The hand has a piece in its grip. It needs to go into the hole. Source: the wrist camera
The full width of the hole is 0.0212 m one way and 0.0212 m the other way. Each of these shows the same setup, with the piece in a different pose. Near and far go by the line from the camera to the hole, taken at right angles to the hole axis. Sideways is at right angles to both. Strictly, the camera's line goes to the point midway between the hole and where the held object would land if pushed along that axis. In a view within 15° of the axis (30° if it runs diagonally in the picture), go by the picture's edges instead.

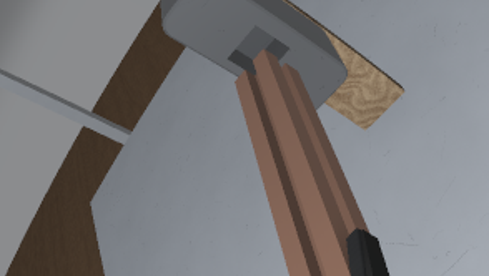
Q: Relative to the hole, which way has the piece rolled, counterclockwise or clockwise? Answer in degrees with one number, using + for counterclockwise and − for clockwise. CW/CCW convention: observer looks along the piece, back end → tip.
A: 0
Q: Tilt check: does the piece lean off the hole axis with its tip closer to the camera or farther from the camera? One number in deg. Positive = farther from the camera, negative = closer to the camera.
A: 0
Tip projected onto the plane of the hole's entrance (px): [258, 54]

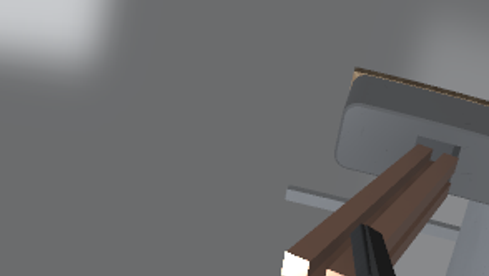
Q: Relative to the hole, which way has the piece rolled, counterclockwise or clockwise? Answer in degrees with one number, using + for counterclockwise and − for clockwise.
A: +1
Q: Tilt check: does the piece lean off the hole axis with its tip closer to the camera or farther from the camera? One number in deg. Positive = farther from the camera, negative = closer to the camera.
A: +12
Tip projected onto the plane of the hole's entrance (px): [432, 164]

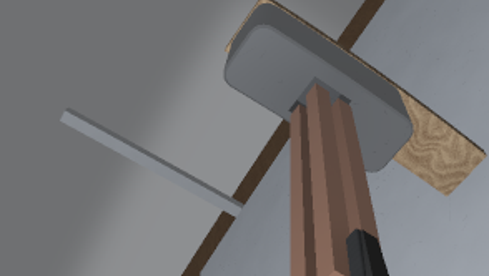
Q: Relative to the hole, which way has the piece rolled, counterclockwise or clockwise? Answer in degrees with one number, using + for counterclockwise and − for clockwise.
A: 0
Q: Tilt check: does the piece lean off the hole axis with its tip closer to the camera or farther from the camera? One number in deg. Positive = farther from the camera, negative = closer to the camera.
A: 0
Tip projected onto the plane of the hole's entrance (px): [319, 105]

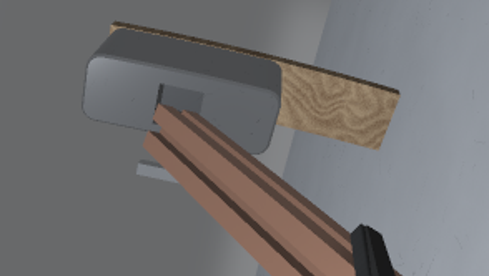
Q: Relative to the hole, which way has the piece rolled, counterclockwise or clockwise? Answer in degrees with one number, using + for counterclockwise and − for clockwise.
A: -13
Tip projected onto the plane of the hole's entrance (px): [178, 108]

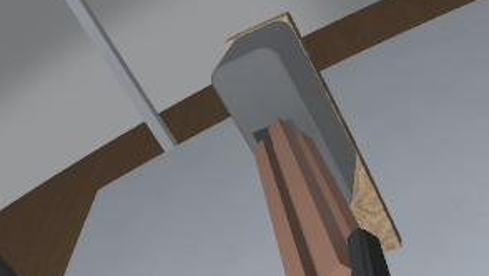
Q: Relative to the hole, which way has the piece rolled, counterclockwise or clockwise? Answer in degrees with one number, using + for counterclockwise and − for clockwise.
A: +28
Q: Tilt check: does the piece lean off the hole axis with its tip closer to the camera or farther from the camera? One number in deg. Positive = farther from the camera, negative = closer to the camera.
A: +14
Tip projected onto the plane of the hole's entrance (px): [284, 140]
